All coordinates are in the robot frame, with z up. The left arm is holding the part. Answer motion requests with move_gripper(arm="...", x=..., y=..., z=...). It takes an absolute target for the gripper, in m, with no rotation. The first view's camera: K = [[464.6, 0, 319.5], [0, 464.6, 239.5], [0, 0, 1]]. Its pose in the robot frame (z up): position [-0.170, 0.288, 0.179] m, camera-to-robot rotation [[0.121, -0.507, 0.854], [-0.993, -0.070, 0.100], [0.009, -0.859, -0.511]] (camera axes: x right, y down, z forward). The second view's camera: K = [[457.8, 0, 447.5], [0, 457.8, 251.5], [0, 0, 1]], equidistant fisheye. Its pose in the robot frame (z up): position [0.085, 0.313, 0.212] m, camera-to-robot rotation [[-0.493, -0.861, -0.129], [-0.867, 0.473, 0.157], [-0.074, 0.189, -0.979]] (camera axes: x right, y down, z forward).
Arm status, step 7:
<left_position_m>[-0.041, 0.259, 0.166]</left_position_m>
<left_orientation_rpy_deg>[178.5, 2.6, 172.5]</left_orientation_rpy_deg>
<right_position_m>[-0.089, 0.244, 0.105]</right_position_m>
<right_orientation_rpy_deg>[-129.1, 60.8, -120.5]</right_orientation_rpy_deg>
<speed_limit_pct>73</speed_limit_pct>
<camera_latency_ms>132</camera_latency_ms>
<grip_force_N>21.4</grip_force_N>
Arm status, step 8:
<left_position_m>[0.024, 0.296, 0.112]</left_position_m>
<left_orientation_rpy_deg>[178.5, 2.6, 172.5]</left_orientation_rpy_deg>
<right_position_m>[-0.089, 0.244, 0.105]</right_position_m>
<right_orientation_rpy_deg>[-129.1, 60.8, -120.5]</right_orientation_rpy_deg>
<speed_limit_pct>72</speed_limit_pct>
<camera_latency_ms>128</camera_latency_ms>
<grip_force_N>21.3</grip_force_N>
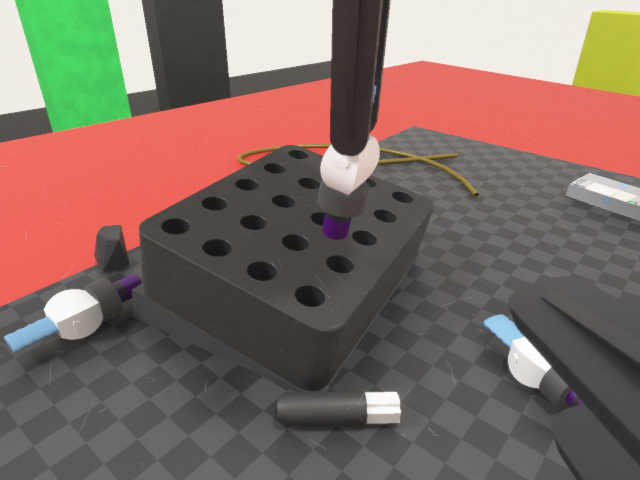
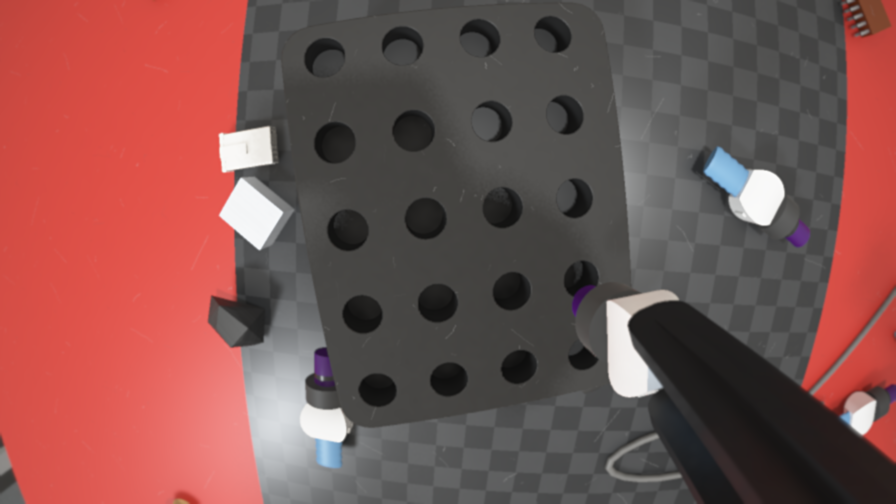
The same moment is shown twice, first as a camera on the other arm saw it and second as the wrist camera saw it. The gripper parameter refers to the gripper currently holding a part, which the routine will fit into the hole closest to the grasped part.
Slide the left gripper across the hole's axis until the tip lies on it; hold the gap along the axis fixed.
move_gripper(arm="left", x=0.025, y=0.290, z=0.111)
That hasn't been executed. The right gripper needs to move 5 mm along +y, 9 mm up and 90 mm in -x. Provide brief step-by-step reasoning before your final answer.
Now at [-0.089, 0.244, 0.105]
Move by [-0.090, 0.005, 0.009]
x: -0.089 - 0.090 = -0.179
y: 0.244 + 0.005 = 0.249
z: 0.105 + 0.009 = 0.114
Final answer: move_gripper(arm="right", x=-0.179, y=0.249, z=0.114)
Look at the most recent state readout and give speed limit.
72%
